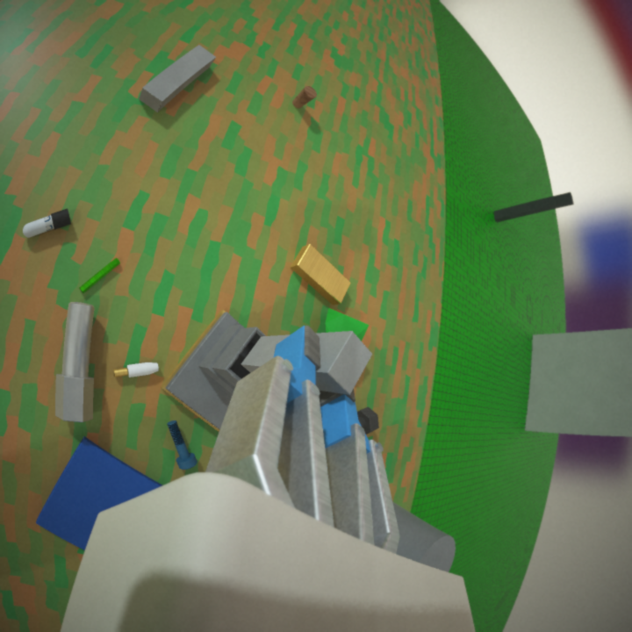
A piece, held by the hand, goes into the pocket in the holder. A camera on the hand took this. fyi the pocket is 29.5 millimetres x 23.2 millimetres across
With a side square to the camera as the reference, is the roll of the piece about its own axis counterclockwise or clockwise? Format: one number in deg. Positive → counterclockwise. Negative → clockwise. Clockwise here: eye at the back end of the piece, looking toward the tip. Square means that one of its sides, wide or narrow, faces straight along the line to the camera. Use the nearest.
-35.4
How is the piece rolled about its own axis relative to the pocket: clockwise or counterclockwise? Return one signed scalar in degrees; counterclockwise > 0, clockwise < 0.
0.0
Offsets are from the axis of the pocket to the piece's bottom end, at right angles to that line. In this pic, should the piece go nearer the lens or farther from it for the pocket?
Nearer
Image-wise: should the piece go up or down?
Down
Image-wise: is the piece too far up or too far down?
Too far up
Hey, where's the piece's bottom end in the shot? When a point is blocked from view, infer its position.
(259, 358)
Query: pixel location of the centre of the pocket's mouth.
(256, 362)
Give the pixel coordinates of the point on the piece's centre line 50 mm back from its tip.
(305, 360)
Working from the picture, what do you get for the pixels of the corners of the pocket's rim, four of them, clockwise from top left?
(257, 332), (281, 355), (256, 391), (230, 369)
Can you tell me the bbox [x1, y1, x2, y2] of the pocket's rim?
[230, 332, 281, 391]
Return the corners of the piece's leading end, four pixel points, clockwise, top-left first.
(261, 336), (278, 352), (258, 380), (240, 364)
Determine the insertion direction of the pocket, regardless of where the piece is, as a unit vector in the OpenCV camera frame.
[-0.60, 0.08, 0.79]
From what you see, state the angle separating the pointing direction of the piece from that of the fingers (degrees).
49.2°
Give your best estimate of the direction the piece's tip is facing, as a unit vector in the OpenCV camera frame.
[-0.60, 0.08, 0.79]
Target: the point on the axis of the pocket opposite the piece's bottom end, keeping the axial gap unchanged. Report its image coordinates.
(257, 362)
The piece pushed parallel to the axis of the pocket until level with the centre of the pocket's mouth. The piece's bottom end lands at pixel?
(259, 358)
